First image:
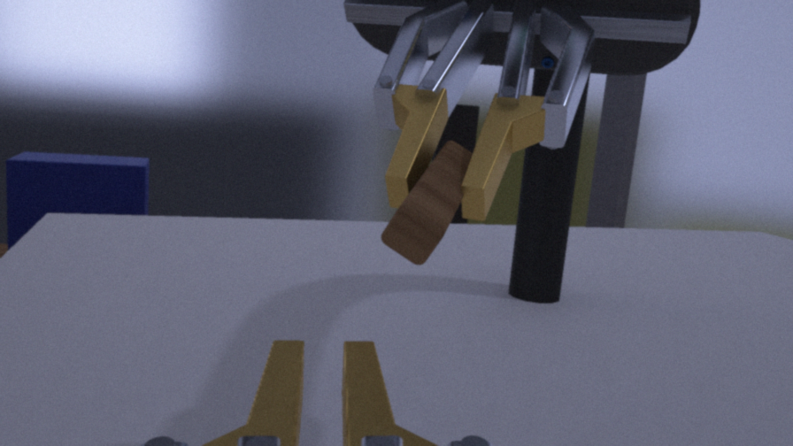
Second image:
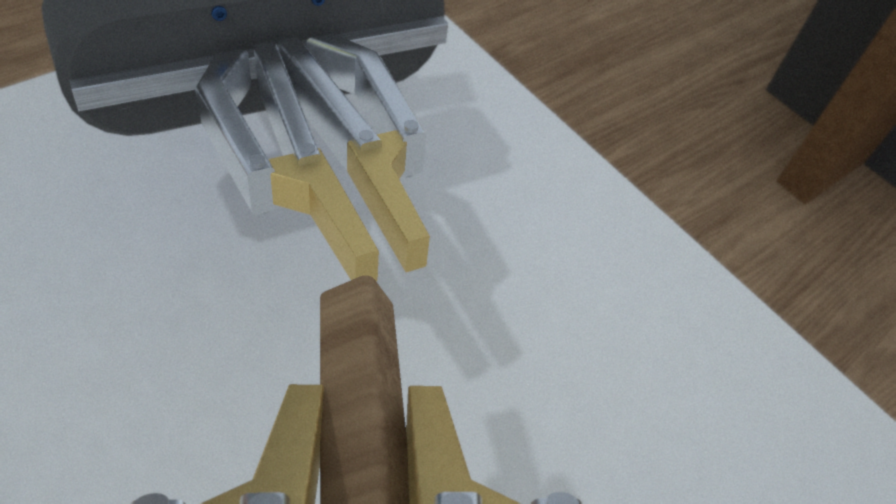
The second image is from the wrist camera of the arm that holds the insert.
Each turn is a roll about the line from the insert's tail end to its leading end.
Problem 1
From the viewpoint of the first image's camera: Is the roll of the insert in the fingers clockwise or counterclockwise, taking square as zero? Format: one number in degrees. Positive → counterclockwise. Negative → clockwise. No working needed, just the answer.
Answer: -29
